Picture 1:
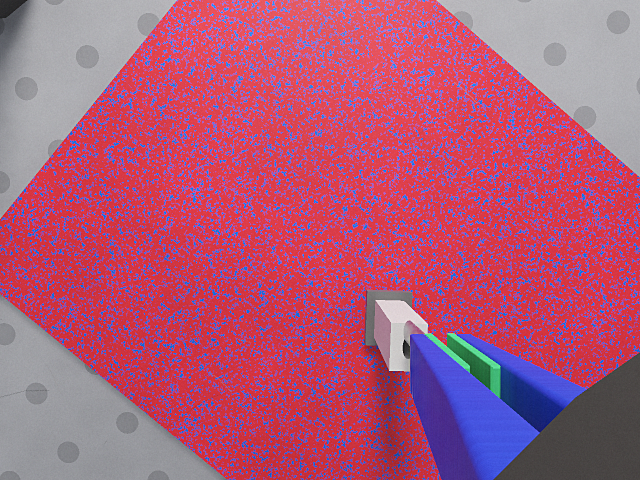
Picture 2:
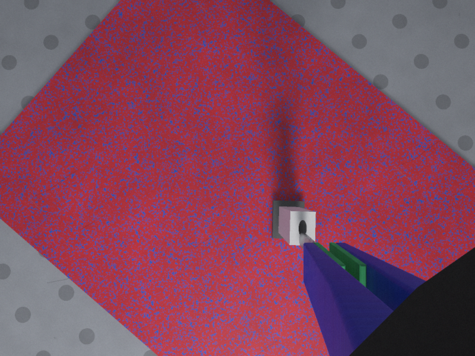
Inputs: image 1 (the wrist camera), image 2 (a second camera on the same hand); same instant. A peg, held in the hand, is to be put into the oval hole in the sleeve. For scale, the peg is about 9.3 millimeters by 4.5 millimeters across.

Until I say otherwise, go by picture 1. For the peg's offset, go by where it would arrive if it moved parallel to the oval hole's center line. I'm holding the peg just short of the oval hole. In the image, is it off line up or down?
up
